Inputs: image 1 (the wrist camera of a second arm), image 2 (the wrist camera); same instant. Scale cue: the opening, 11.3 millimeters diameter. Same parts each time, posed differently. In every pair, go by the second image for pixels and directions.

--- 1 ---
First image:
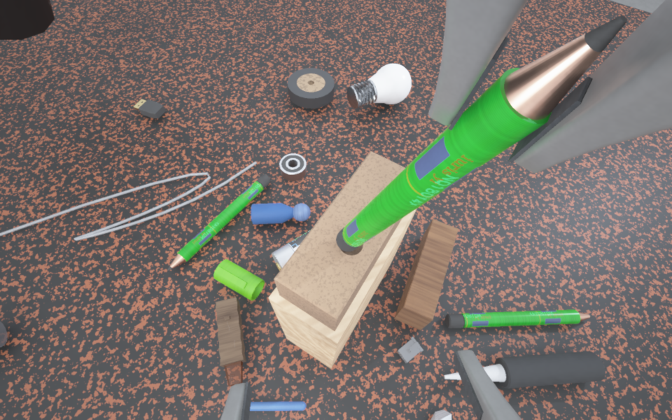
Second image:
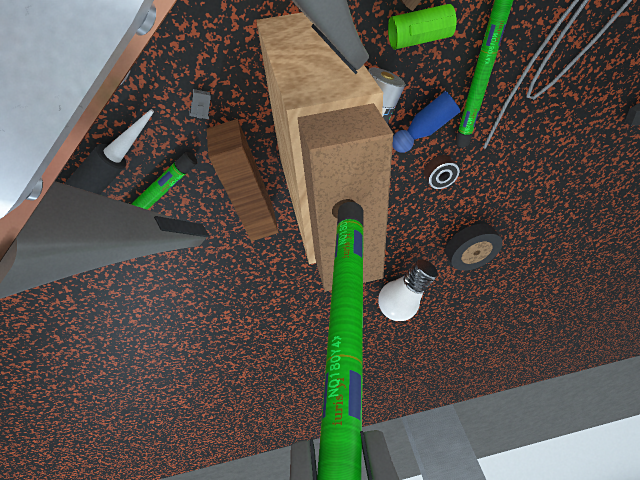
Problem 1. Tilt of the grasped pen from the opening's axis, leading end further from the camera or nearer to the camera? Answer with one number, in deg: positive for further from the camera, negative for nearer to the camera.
+9
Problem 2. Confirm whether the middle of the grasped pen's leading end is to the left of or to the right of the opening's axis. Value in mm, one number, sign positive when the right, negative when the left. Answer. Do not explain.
+2
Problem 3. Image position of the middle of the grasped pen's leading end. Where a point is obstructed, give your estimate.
(350, 210)
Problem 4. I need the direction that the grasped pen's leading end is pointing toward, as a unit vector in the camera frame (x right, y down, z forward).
[0.08, -0.69, 0.72]

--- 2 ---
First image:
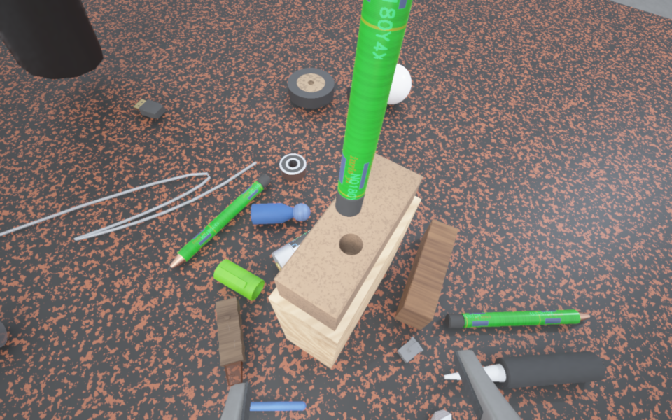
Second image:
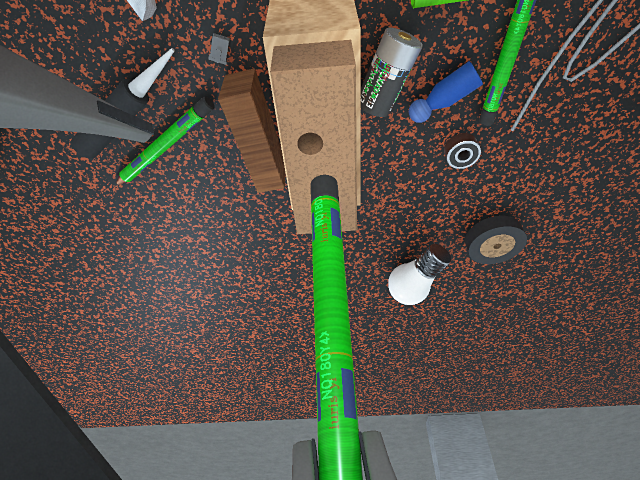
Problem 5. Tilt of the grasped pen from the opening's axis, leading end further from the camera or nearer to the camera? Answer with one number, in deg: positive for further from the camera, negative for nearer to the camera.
-5
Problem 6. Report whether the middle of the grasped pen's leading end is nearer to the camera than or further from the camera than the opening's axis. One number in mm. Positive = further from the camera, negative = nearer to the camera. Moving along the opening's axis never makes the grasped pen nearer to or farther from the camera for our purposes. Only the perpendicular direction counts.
+2
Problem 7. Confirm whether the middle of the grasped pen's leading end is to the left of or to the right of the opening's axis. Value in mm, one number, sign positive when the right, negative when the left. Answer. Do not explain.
+5
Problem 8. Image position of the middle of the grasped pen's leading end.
(323, 183)
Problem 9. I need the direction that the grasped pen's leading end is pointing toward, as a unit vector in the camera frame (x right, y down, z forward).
[-0.03, -0.80, 0.60]

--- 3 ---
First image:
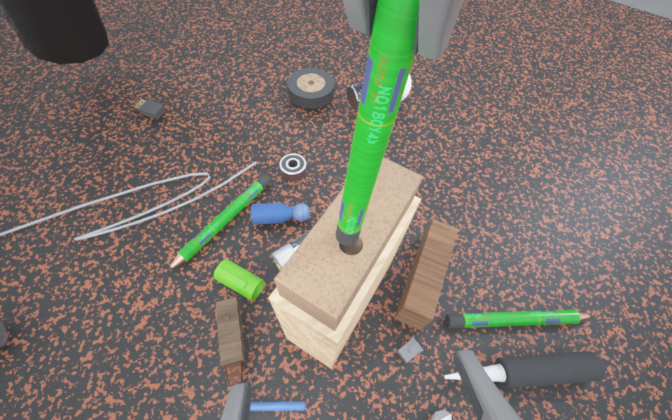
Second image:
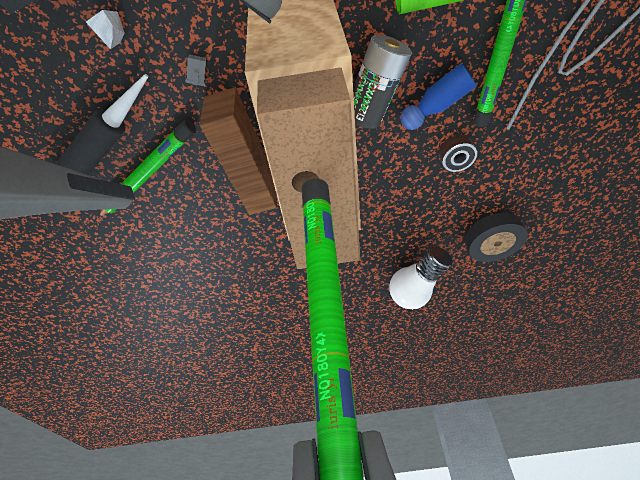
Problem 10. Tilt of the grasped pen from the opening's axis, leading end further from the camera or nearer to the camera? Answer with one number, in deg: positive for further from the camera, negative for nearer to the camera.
-3
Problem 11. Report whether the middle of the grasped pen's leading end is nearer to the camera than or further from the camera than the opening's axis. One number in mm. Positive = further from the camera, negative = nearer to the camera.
+1
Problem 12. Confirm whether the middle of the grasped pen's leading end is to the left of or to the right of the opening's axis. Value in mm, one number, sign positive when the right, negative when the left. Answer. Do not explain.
+3
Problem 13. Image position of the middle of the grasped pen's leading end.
(314, 186)
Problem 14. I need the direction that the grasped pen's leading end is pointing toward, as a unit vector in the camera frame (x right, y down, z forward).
[-0.07, -0.78, 0.62]

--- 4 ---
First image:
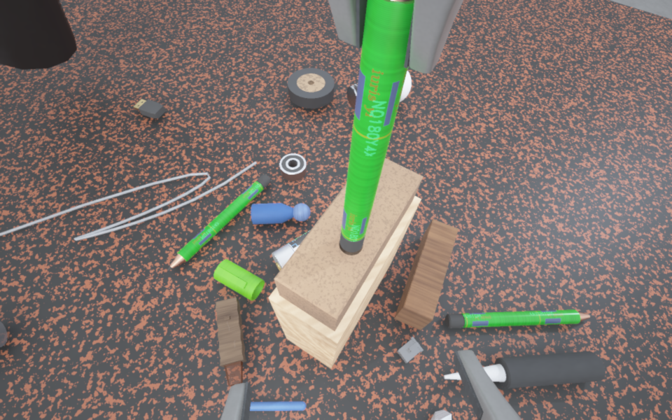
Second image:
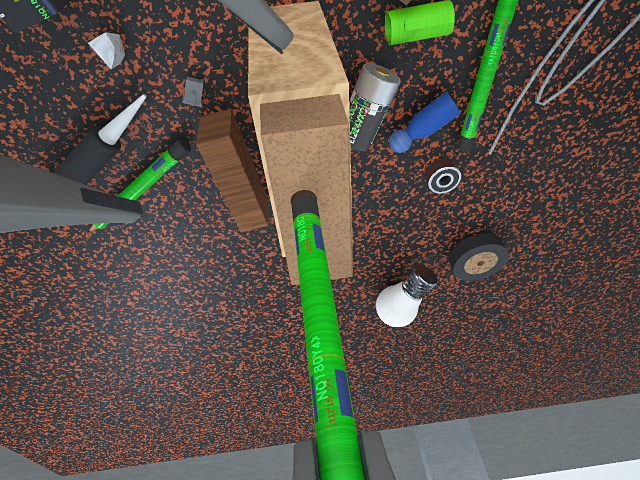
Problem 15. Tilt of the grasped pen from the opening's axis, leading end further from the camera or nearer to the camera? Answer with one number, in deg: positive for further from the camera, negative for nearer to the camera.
0
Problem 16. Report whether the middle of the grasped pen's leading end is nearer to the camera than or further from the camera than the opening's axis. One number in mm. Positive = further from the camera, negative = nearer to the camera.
0
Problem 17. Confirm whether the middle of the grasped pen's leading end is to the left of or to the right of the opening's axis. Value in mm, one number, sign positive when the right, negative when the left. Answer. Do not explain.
0
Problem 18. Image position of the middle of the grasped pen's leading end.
(304, 203)
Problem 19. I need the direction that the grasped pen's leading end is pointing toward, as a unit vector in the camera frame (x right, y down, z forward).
[-0.11, -0.72, 0.68]

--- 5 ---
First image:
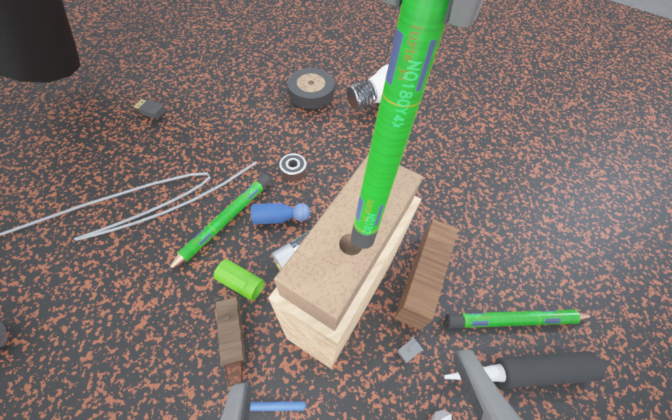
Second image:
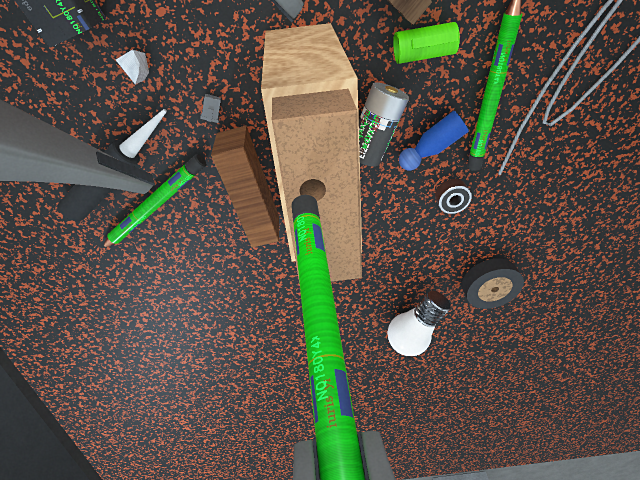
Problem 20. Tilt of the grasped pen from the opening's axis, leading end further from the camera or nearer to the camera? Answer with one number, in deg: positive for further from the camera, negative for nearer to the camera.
-7
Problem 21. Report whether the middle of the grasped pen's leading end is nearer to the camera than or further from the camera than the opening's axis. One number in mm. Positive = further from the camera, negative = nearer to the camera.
+2
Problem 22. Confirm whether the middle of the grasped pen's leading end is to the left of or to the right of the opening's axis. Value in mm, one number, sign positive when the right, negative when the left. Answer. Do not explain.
-4
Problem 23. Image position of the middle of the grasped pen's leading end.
(304, 203)
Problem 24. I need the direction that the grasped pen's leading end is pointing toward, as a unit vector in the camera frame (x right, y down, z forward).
[-0.11, -0.72, 0.68]
